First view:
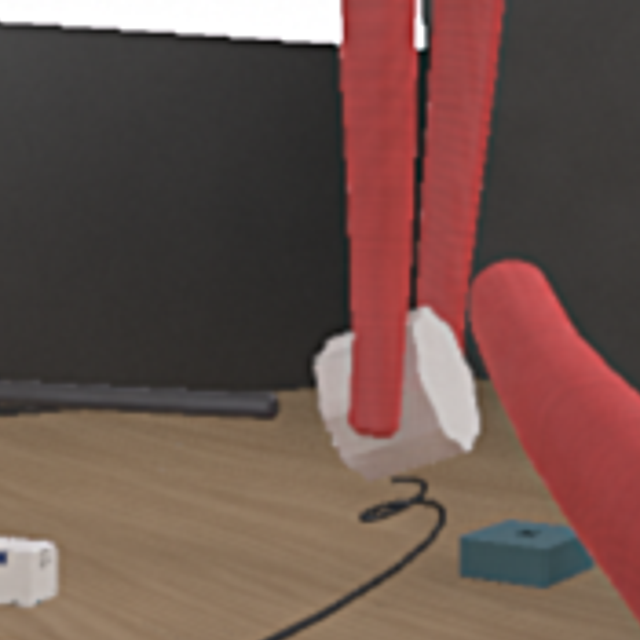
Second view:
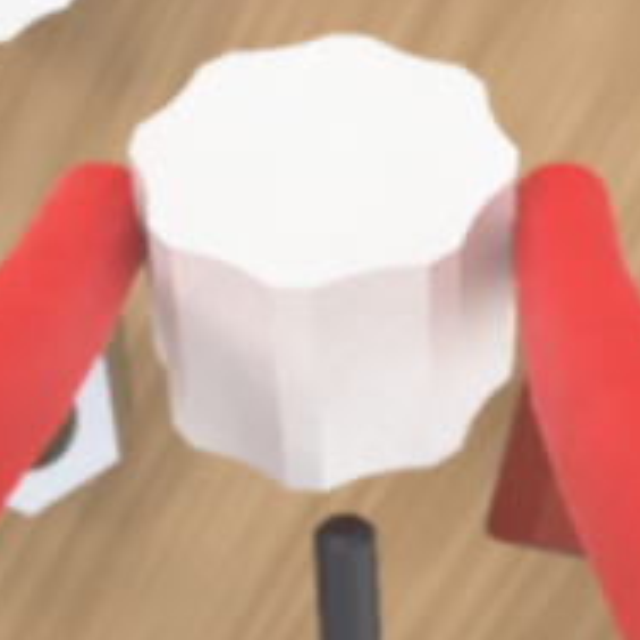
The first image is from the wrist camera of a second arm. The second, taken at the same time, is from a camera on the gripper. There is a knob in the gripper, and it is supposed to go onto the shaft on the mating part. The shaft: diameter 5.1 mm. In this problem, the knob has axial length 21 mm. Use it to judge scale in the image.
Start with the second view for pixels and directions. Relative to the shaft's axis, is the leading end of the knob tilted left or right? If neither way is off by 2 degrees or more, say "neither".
neither

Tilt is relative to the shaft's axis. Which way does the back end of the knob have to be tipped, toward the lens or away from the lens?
Away from the lens

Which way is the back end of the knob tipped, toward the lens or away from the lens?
Toward the lens

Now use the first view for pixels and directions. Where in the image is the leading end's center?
(350, 411)

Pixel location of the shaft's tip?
(276, 407)

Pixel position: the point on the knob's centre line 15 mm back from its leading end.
(420, 387)

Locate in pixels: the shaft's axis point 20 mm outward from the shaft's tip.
(374, 411)

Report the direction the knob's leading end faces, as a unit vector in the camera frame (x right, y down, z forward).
[-0.86, 0.35, 0.38]

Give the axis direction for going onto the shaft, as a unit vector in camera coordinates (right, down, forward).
[-0.92, 0.02, 0.39]

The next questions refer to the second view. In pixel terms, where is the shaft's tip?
(343, 524)

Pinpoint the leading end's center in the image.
(334, 353)

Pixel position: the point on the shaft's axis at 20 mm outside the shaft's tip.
(330, 297)

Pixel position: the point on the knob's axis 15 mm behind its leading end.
(326, 209)

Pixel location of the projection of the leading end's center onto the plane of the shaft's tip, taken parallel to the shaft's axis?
(344, 523)

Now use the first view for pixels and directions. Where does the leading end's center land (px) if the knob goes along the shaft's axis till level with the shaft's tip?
(276, 408)
